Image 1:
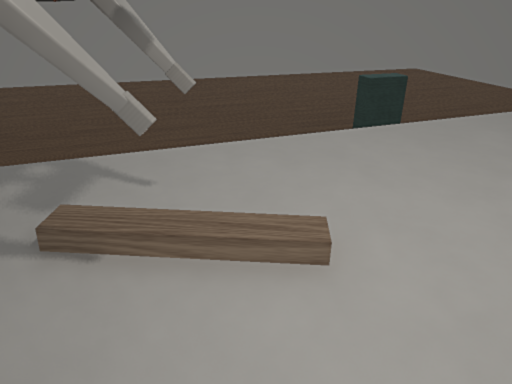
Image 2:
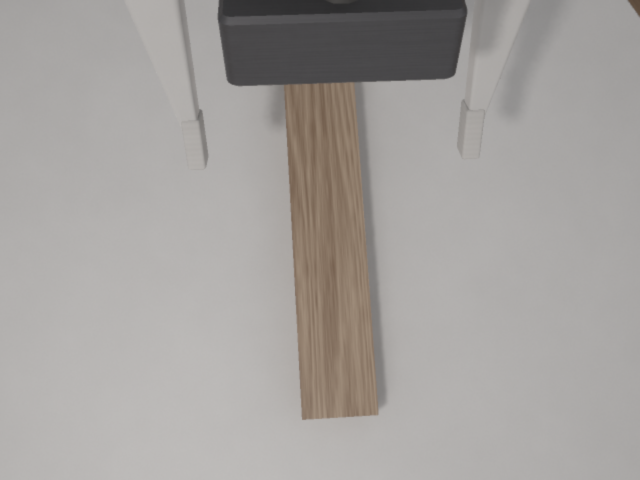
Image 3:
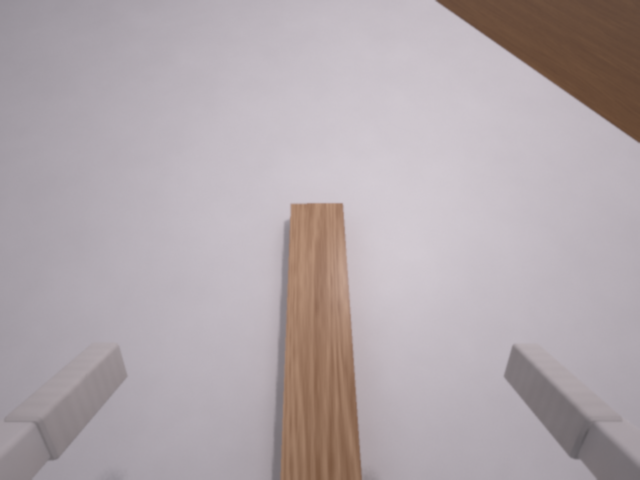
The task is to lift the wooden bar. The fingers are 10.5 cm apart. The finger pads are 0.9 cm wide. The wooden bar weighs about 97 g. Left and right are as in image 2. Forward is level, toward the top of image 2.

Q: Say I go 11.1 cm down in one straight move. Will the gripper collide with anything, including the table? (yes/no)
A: yes
